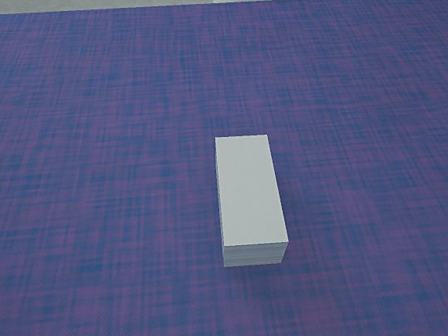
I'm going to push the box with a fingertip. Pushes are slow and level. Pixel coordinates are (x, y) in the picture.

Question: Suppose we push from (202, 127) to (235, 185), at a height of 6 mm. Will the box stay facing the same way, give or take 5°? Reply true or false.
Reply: true
